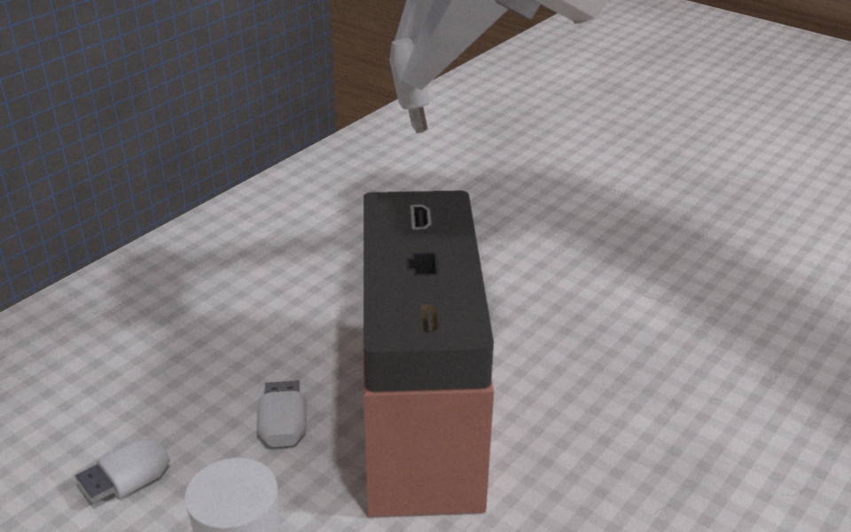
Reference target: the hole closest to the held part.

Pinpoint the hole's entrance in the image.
(420, 216)

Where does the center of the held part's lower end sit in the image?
(420, 128)

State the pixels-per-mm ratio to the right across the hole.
2.6

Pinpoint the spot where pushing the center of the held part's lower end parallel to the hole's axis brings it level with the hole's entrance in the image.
(419, 215)

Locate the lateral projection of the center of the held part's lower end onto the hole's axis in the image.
(421, 129)

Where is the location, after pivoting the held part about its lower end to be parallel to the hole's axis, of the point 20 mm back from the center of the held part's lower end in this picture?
(420, 76)

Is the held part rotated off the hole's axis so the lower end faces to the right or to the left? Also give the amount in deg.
12.1° right

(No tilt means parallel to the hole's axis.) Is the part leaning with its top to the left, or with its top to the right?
Top to the left

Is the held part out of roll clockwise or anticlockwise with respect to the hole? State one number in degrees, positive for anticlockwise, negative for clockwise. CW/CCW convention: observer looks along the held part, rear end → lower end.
6.5

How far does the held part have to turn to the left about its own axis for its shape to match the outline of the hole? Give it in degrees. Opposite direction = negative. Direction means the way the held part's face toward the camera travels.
6.5

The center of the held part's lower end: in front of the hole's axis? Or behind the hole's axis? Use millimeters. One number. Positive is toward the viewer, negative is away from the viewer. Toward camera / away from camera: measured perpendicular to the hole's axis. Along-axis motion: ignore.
-0.9

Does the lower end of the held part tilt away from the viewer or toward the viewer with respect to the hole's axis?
toward

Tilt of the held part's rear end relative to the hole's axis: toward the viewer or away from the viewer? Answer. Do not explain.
away
